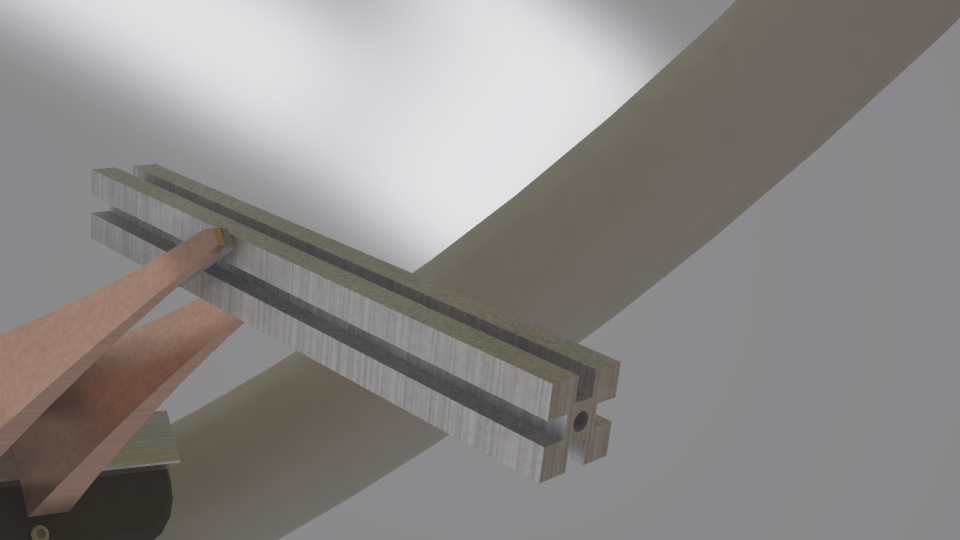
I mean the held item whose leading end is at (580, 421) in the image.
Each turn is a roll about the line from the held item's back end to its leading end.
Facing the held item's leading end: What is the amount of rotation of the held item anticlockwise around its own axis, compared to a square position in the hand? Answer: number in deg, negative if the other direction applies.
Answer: 13.4

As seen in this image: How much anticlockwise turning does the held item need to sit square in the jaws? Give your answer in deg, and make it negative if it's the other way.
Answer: -13.4
